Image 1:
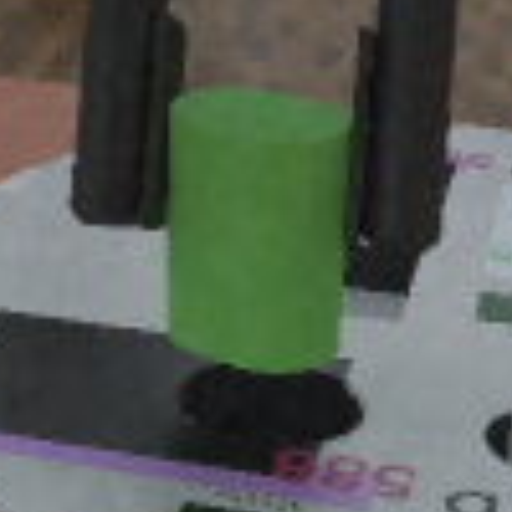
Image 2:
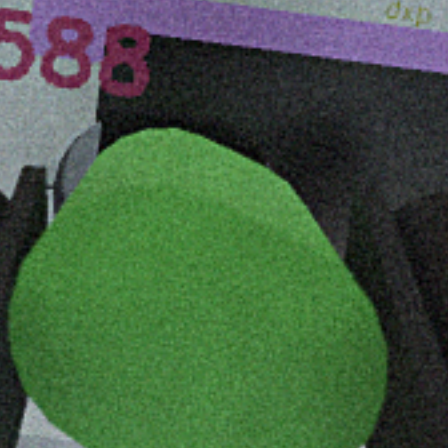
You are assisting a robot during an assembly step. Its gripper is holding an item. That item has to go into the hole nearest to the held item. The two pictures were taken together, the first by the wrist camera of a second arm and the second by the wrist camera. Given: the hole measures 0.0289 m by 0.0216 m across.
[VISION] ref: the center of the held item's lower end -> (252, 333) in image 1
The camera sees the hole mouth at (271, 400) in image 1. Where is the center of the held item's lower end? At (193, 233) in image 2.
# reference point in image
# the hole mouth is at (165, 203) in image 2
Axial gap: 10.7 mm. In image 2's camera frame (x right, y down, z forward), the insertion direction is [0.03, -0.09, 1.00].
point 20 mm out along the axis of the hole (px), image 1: (276, 284)
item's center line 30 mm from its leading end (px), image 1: (259, 152)
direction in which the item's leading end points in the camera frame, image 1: [-0.03, 0.95, 0.32]
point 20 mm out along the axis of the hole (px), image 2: (160, 241)
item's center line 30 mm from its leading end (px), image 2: (196, 321)
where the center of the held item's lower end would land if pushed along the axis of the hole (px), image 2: (192, 213)
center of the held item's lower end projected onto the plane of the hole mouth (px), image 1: (250, 394)

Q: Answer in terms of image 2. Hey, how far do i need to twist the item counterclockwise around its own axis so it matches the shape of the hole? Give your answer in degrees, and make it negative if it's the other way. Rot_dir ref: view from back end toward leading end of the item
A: 19

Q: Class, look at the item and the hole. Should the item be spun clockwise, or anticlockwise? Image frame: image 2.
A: anticlockwise

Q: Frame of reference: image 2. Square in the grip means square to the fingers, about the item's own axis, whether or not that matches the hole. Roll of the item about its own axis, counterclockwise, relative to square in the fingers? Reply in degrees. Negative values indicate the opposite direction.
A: -24

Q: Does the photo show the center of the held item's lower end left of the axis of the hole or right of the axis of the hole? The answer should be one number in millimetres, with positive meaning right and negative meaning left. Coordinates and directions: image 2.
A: 3.5

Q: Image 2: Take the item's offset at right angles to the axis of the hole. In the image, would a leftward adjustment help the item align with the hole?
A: Yes

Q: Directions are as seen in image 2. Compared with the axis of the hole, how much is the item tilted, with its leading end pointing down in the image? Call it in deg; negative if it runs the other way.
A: 0

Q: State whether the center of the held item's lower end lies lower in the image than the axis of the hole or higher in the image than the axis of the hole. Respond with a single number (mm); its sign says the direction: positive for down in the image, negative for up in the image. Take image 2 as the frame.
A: 1.3

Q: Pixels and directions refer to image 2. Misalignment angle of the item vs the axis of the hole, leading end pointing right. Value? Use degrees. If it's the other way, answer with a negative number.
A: 0
